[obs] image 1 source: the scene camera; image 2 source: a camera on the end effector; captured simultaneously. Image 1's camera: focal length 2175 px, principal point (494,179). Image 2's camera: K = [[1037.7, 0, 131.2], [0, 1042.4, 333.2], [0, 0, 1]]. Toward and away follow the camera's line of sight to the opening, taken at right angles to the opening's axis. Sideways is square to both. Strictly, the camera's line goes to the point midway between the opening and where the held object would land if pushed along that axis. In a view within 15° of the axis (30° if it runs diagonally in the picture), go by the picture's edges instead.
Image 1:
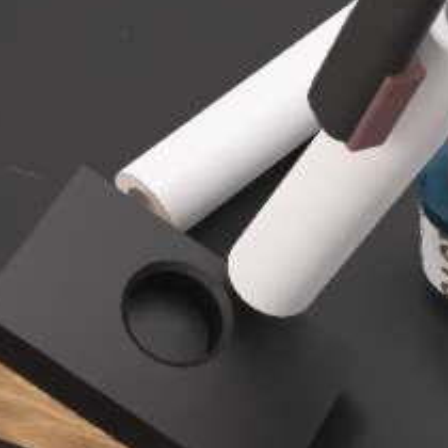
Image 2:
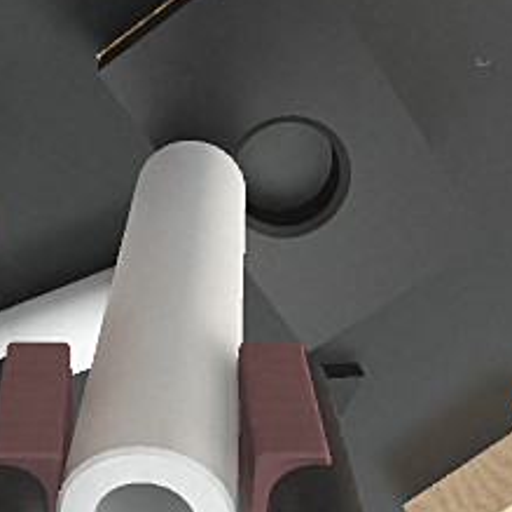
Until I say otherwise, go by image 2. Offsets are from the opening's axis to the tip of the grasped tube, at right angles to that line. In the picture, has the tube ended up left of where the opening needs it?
Yes
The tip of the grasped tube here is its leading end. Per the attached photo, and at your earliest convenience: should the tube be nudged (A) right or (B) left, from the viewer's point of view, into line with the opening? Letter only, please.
A
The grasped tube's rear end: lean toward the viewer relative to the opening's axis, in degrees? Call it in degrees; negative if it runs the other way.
-3
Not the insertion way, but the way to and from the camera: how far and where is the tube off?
7 mm too close to the camera
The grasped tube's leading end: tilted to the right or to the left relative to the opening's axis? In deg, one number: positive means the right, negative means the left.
7
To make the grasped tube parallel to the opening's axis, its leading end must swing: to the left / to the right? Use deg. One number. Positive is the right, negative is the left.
-7
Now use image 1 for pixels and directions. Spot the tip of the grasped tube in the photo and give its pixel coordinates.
(272,274)
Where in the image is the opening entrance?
(177,313)
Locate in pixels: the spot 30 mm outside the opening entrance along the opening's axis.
(219,259)
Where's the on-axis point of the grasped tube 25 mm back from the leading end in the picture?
(315,219)
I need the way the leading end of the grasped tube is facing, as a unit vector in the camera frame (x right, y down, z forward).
[-0.47, 0.54, 0.70]
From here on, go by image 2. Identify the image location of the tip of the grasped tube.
(190,192)
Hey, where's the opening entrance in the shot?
(287,178)
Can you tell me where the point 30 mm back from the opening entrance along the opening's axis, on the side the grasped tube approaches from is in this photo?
(307,227)
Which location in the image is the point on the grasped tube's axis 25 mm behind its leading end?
(183,245)
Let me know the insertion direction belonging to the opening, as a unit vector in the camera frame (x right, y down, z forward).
[0.01, -0.44, 0.90]
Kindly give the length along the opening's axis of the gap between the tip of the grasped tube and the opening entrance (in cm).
1.0
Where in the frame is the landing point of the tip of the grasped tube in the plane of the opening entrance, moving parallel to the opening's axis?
(188,177)
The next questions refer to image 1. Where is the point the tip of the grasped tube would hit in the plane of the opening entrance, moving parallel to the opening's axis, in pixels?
(257,292)
